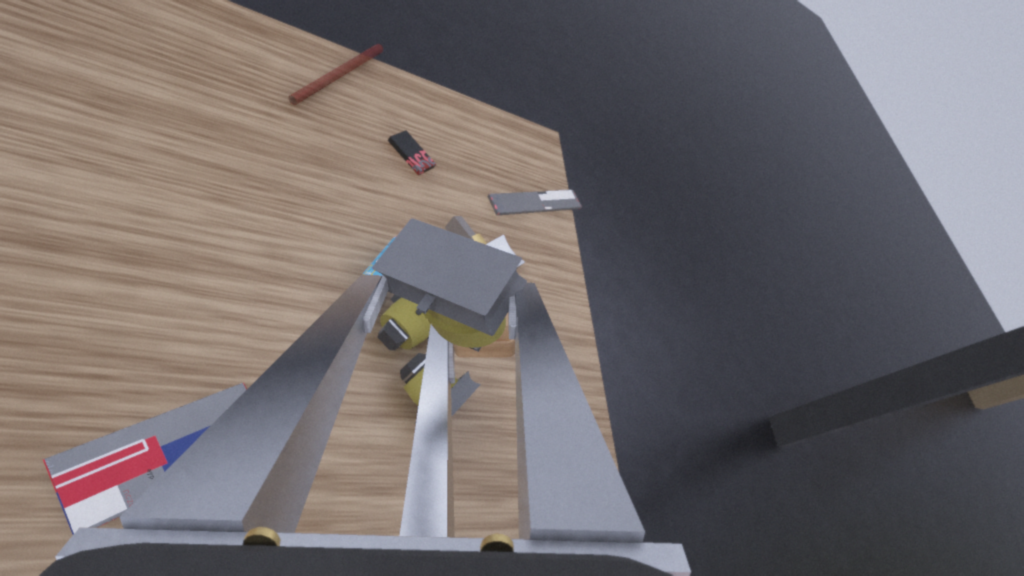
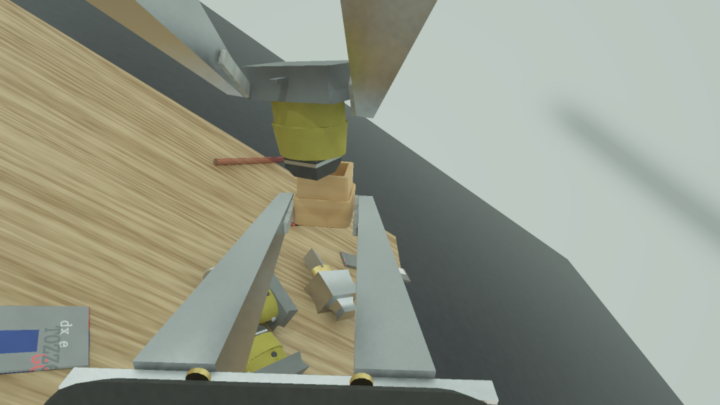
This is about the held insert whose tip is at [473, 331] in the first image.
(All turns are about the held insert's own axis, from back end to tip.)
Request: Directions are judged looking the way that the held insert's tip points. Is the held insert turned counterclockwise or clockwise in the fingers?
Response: Clockwise
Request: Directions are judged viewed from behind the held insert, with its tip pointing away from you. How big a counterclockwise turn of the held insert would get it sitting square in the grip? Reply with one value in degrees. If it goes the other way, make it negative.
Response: 28
